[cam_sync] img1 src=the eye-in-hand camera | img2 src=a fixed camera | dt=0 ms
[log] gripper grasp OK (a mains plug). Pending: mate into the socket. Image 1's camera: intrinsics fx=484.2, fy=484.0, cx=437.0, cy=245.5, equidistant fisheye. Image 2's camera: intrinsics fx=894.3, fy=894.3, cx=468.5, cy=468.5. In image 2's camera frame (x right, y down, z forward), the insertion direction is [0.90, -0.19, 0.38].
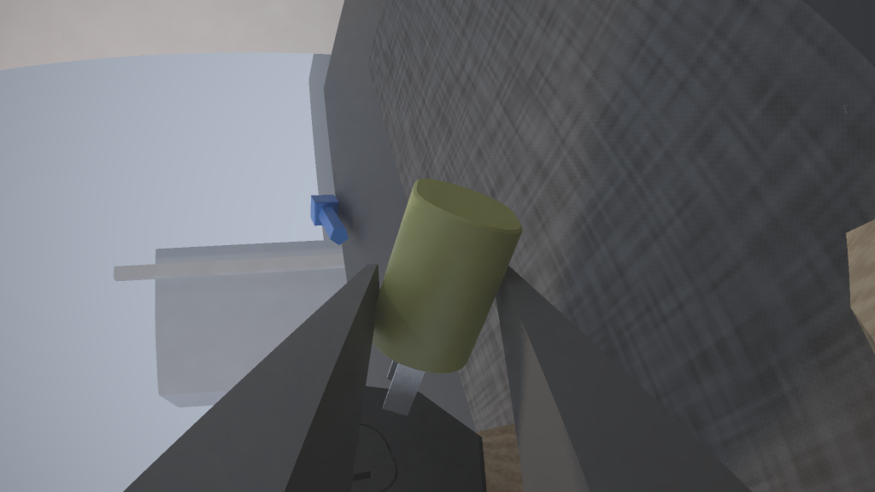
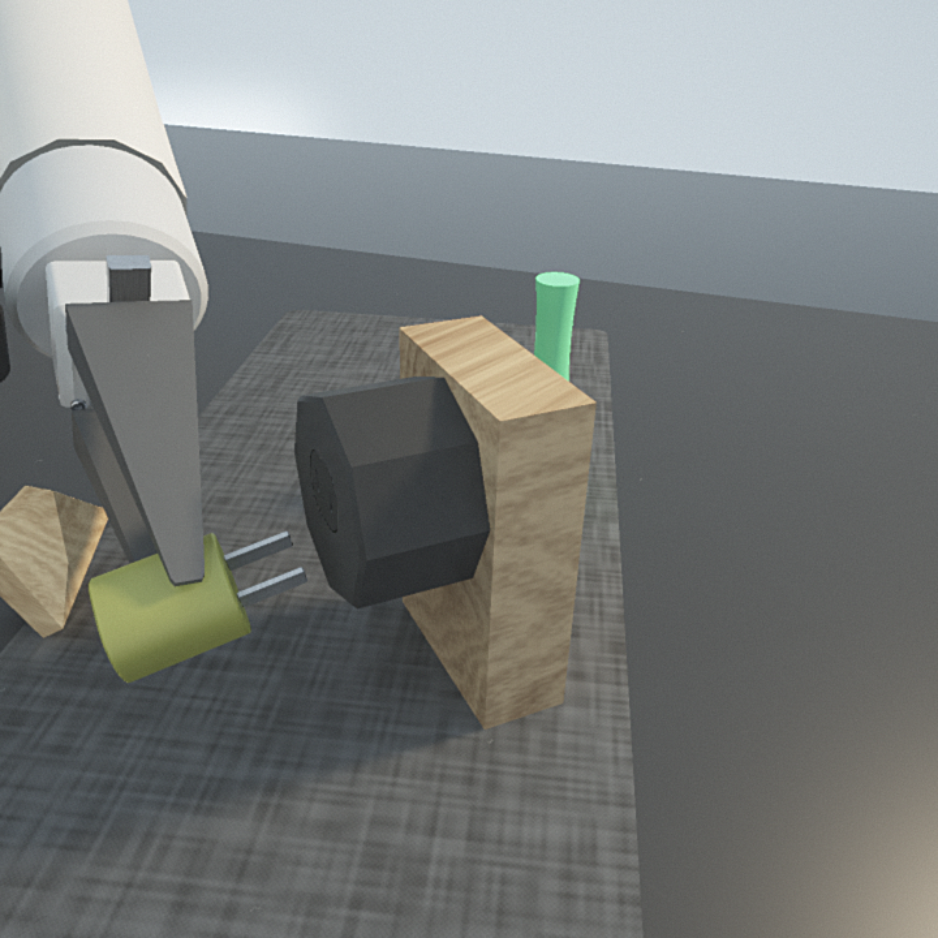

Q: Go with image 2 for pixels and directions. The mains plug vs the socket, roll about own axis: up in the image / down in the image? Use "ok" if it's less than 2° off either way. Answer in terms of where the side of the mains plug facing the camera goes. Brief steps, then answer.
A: Across its leading end, its midline runs from (290, 536) to (306, 576)
Matched to the socket, that would run from (292, 542) to (304, 570)
So it's rolled about 22° down in the image
=> Down

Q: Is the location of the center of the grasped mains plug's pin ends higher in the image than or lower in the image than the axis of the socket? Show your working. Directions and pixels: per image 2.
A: Leading end at (298, 556), socket at (323, 490)
Gap along the axis ≈ 10.9 mm
Pushed straight in, it lands at (335, 547)
Its miss has a component of 57.6 px down in the image
Scale that way ≈ 3.51 px/mm
Offset = 57.6 / 3.51 = 16.4 mm
=> Lower

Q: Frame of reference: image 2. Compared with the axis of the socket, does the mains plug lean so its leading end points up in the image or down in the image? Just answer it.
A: Up

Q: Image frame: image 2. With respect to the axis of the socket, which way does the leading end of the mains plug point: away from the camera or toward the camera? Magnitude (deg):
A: Toward, 9°
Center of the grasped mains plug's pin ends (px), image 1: (396, 395)
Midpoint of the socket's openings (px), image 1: (351, 458)
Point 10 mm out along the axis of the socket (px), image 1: (351, 429)
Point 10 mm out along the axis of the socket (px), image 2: (289, 498)
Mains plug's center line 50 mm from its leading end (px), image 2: (120, 626)
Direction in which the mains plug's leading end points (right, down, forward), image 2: [0.91, -0.36, 0.23]
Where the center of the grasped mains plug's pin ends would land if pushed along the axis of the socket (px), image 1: (394, 426)

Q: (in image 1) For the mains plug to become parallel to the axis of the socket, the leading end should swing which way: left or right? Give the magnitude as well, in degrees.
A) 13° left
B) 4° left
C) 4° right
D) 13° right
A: D
